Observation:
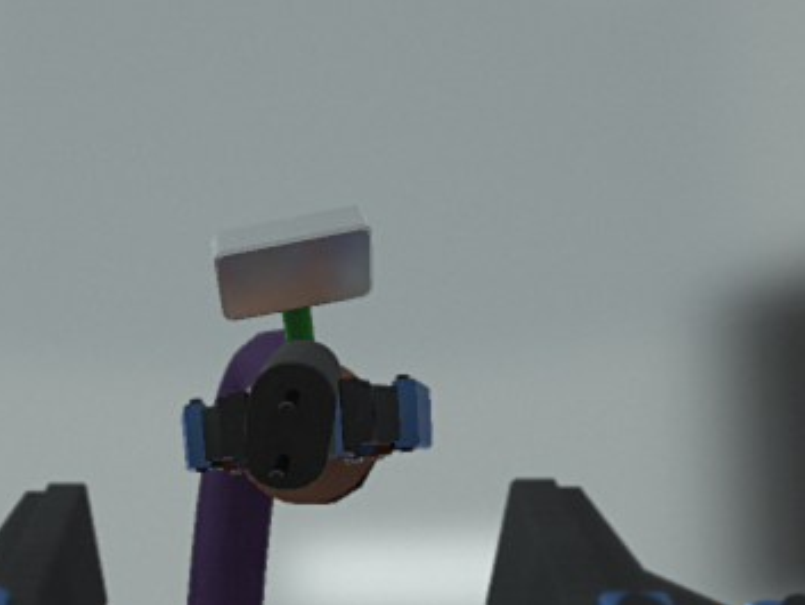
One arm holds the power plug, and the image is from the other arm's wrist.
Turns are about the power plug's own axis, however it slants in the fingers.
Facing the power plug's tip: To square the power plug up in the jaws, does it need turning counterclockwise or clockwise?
counterclockwise
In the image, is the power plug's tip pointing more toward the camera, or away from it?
toward
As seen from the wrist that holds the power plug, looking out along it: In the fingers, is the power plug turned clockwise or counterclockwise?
counterclockwise
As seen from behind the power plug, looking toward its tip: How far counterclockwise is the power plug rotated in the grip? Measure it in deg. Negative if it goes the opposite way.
14
